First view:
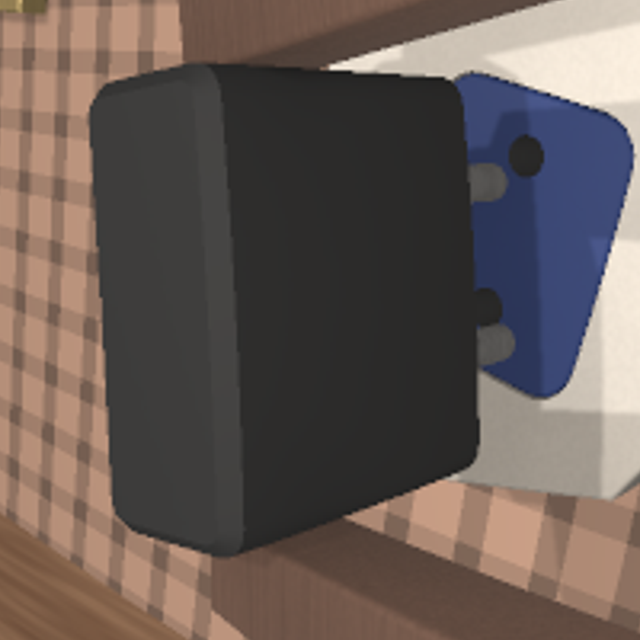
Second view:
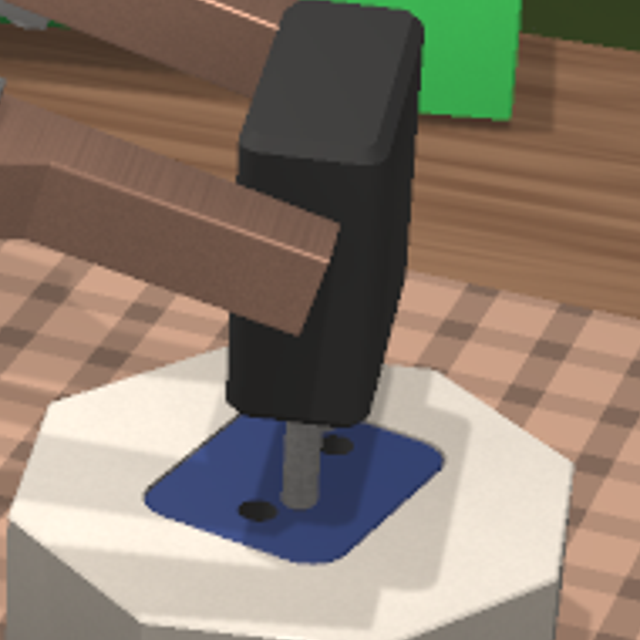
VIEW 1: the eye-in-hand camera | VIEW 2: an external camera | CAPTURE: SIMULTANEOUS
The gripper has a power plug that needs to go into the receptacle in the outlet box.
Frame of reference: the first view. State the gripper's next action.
Turn the power plug 22° clockwise, as seen from its rear end. Move the power plug 3.2 mm toward the top of the picture and 1.5 mm toward the viewer. Then guide it straight in.
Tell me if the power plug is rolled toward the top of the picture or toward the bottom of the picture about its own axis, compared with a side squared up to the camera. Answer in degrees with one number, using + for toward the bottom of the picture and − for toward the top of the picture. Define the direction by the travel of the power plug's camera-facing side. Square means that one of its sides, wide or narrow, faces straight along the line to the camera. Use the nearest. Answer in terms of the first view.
7
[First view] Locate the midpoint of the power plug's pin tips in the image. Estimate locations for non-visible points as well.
[498, 262]
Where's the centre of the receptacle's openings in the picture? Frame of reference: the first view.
[506, 233]
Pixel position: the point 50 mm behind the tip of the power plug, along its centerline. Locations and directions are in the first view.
[187, 310]
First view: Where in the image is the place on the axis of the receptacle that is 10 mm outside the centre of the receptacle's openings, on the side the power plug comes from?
[460, 239]
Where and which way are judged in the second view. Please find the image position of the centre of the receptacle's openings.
[296, 477]
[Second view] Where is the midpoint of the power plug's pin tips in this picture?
[310, 464]
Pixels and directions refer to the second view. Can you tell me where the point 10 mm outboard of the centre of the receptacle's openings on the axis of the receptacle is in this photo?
[300, 407]
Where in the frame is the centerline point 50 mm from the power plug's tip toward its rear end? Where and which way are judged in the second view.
[333, 101]
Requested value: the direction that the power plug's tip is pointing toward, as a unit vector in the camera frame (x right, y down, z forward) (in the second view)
[-0.08, 0.84, 0.54]
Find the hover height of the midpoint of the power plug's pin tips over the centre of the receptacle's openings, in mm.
0.1 mm
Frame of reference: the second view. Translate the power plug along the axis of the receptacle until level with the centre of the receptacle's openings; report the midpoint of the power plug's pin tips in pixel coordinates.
[310, 465]
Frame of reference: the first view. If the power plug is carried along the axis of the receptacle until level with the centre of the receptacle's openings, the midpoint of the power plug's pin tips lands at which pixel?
[499, 262]
